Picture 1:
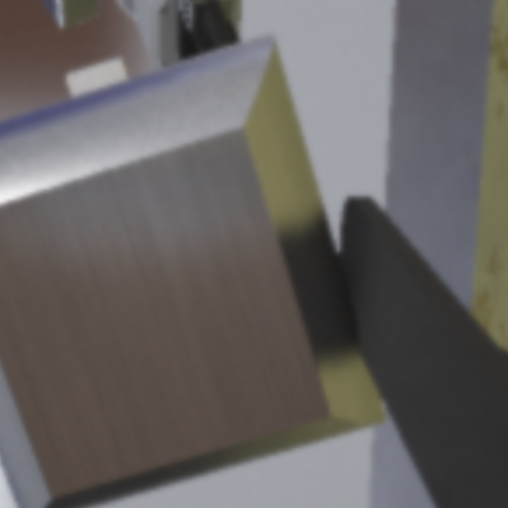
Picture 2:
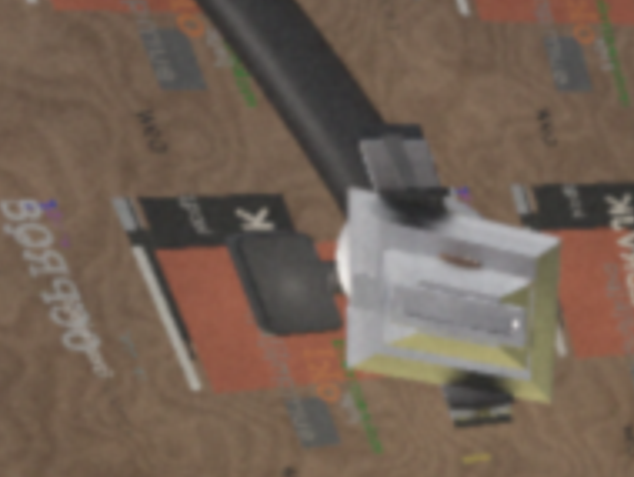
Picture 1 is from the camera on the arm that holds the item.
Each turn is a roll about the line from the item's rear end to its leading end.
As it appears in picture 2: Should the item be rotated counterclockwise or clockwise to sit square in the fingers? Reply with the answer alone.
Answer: counterclockwise
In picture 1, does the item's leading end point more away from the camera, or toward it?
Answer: away
